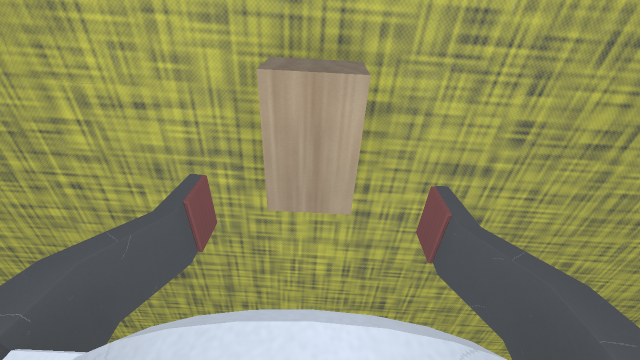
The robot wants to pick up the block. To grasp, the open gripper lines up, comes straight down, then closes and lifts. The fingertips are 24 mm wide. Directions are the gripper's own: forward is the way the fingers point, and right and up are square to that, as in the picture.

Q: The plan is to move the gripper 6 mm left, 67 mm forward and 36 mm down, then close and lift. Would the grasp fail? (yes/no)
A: no

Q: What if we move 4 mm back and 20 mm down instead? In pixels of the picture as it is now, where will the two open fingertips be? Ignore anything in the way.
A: [217, 243] and [413, 253]

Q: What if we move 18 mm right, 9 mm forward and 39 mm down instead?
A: [268, 253] and [432, 260]
